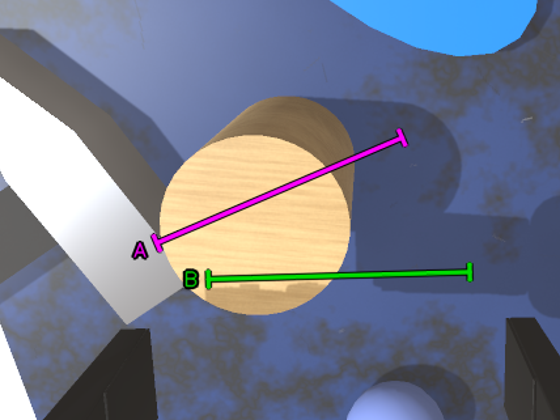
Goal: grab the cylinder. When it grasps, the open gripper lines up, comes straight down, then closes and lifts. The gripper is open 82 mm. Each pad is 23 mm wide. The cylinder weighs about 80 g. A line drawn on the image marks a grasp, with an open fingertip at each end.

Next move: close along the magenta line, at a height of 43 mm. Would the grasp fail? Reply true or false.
false
